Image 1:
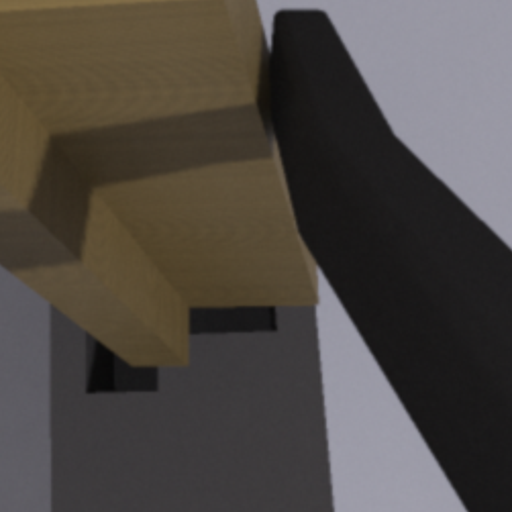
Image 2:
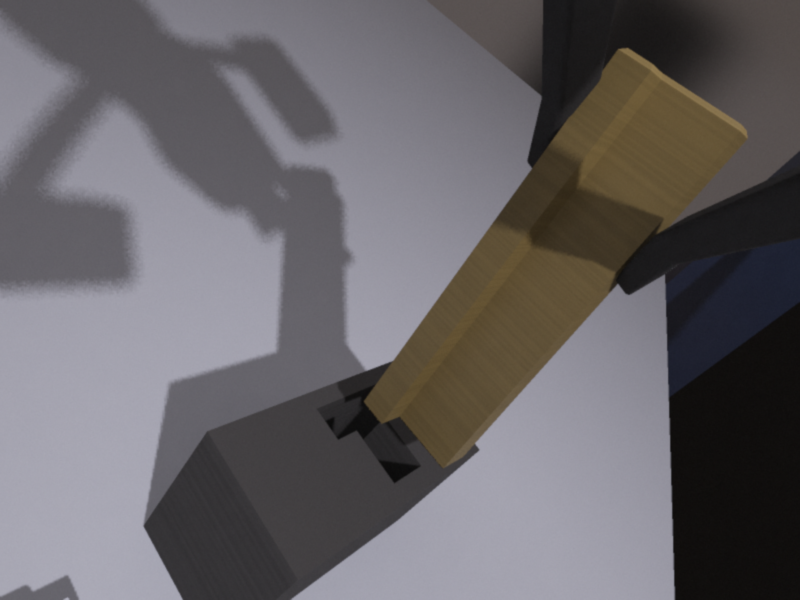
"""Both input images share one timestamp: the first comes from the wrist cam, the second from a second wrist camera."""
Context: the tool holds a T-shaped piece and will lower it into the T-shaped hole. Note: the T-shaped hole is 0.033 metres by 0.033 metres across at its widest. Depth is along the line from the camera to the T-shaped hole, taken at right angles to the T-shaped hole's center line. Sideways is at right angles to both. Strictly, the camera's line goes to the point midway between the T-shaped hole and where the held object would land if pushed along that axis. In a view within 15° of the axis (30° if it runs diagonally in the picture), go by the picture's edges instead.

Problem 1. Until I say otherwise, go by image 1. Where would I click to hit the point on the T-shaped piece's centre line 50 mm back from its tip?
(174, 184)
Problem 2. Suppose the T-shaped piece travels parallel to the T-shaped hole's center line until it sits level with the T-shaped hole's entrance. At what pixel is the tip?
(227, 286)
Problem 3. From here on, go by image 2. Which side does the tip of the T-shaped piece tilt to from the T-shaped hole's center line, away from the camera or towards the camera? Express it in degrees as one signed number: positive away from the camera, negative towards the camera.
-4
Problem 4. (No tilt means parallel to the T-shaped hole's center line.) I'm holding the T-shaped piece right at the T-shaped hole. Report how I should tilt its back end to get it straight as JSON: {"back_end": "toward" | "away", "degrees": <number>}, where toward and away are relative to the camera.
{"back_end": "toward", "degrees": 4}
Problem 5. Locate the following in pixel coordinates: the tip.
(420, 428)
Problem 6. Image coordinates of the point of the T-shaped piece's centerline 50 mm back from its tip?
(513, 313)
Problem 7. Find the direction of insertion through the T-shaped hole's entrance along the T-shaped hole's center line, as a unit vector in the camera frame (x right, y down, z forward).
[-0.54, 0.66, 0.53]
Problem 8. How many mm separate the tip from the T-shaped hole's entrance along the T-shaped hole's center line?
15.6 mm
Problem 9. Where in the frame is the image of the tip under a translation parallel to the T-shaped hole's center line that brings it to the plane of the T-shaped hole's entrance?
(394, 453)
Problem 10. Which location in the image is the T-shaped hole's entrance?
(378, 433)
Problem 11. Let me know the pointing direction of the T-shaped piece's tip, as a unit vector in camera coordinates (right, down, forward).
[-0.50, 0.74, 0.45]
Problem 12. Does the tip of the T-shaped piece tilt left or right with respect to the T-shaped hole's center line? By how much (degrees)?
Right, 5 deg
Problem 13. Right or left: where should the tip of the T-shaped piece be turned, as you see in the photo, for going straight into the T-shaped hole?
left
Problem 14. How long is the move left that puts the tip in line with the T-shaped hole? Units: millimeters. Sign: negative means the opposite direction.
8.3
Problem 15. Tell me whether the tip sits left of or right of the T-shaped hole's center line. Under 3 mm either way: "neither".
Right
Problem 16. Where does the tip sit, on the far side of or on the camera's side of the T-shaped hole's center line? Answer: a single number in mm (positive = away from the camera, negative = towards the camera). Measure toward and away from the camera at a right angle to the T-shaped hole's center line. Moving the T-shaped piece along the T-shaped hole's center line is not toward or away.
-1.4
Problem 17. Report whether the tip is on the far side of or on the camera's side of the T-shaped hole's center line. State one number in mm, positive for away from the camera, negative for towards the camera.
-1.4
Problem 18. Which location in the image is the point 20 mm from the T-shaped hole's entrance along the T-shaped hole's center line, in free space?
(411, 399)
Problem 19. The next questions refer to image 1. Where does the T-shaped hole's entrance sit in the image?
(178, 289)
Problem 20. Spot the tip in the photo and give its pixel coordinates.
(225, 271)
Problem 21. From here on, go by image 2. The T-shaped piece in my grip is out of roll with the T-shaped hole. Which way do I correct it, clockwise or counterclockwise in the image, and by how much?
Counterclockwise, by 2°.
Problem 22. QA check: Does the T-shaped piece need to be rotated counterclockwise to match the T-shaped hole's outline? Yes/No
Yes
